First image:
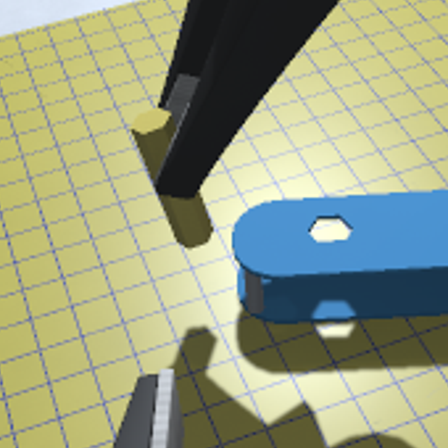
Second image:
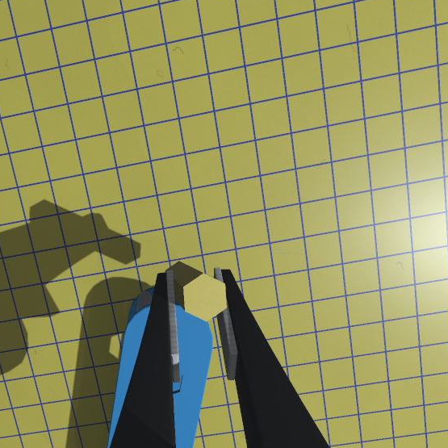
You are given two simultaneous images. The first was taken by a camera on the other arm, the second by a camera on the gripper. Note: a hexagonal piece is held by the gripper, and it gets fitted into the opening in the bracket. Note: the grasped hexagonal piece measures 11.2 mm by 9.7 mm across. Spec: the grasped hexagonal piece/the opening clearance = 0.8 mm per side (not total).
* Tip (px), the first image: [195, 235]
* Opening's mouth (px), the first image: [330, 229]
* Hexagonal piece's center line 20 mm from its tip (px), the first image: [174, 181]
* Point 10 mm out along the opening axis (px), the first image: [330, 203]
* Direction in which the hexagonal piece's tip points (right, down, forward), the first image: [0.25, 0.69, 0.68]
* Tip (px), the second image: [180, 277]
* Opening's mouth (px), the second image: [165, 381]
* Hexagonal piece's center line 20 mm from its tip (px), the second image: [190, 285]
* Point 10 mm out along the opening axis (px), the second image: [165, 397]
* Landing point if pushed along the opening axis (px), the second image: [179, 276]
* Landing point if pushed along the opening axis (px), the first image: [196, 240]
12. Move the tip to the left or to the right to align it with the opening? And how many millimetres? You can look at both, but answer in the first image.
38.5 mm right
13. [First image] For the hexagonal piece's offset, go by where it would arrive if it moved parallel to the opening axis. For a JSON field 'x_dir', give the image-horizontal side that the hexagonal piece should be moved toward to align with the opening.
right
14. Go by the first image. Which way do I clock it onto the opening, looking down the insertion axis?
Clockwise
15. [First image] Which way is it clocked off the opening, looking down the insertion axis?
Counterclockwise
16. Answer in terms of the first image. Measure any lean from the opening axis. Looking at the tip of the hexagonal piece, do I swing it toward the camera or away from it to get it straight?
Away
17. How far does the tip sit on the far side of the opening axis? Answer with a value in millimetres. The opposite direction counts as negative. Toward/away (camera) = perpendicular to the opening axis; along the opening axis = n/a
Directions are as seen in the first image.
-0.3
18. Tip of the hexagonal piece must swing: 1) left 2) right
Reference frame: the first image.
1
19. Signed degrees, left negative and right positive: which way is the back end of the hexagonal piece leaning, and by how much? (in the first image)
-10°
